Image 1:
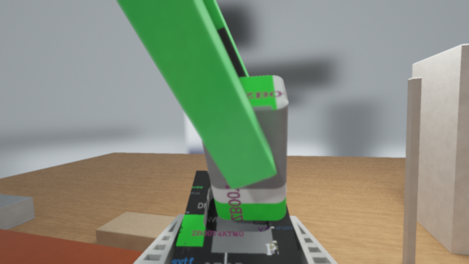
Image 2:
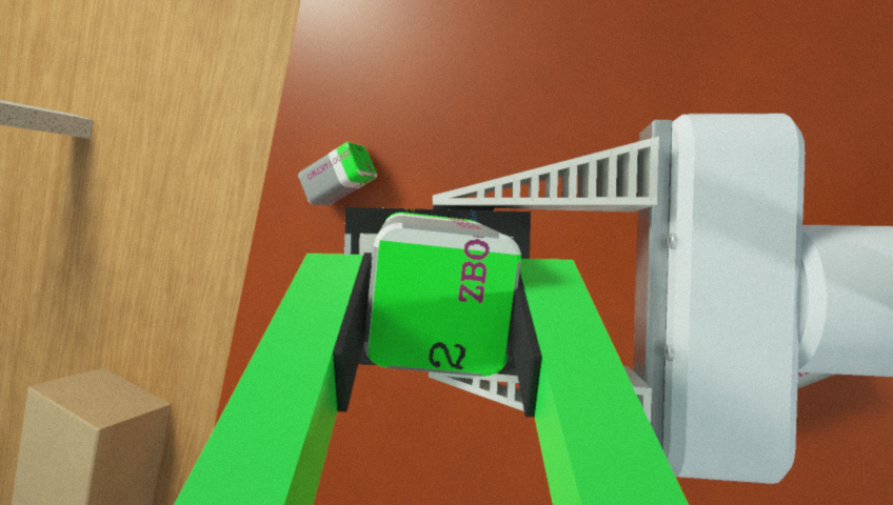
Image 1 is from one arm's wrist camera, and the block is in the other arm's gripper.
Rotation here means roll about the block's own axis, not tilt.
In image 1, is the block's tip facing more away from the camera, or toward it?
away
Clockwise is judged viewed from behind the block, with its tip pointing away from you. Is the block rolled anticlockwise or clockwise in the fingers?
clockwise
